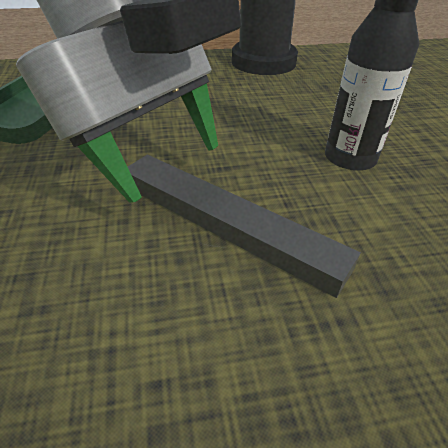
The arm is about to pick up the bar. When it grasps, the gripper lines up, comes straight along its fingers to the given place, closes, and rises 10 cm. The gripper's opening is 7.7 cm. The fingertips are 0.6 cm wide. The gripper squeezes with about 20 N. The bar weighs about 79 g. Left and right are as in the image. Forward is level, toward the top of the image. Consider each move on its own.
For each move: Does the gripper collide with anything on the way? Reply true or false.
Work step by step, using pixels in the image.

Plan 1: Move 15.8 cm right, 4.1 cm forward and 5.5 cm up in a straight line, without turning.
Path of the gripper's tip: [178, 172] to [396, 78]
Height above the table: 2.8 cm to 8.3 cm
After 11.2 cm, a finger hits the bottle at [346, 90].
Answer: true

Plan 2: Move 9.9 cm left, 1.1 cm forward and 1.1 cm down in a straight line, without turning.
Path of the gripper's tip: [178, 172] to [53, 174]
Height above the table: 2.8 cm to 1.6 cm
Nothing is in the way.
Answer: false

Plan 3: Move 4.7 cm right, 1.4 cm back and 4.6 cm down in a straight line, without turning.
Path of the gripper's tip: [178, 172] to [239, 230]
Height above the table: 2.8 cm to -1.9 cm
After 3.9 cm, a finger hits the table at [241, 183].
Answer: true
